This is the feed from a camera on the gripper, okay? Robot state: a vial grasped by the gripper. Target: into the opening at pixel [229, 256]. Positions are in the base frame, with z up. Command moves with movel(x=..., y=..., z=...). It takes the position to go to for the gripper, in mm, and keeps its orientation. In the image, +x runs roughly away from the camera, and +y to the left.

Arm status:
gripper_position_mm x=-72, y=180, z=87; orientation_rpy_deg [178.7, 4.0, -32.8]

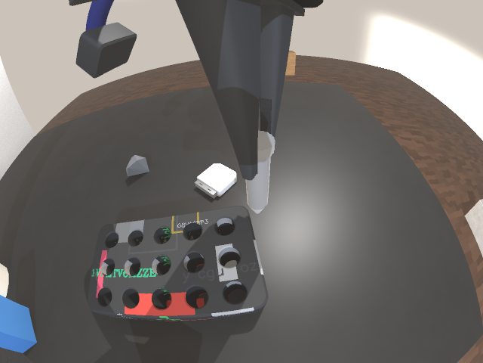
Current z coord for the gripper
87
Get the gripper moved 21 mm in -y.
movel(x=-72, y=159, z=87)
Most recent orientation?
[178.7, 4.0, -32.8]
